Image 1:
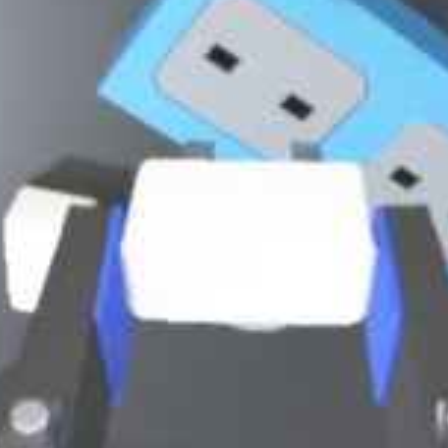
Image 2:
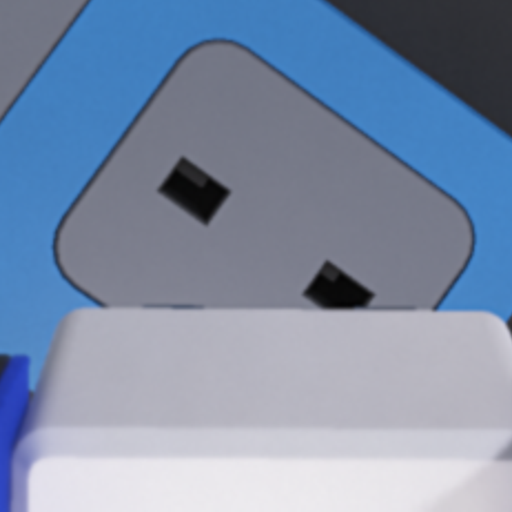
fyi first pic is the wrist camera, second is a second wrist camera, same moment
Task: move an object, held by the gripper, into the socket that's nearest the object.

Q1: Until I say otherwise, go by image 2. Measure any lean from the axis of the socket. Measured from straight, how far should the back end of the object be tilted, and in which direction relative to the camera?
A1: 3°, toward the camera
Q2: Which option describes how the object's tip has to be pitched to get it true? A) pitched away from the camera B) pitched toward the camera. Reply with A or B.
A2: A
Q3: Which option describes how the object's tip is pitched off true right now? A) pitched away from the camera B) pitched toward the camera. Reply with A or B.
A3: B
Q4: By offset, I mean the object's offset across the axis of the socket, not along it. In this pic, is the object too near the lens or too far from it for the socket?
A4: Too far
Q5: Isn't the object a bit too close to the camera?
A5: No
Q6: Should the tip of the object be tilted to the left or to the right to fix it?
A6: The tip should be tilted to the left.
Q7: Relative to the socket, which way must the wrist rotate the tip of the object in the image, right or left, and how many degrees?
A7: Left, 5 degrees
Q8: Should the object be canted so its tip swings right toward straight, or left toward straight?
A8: Left
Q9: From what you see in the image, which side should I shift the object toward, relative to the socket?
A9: The right
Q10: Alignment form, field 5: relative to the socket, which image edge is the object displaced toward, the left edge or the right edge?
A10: Left edge
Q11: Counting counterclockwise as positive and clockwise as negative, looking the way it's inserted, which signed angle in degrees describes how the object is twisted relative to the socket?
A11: 36°
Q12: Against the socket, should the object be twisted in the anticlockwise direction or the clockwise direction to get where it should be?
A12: clockwise
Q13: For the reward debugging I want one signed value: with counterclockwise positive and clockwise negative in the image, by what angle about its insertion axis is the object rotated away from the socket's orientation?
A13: 36°
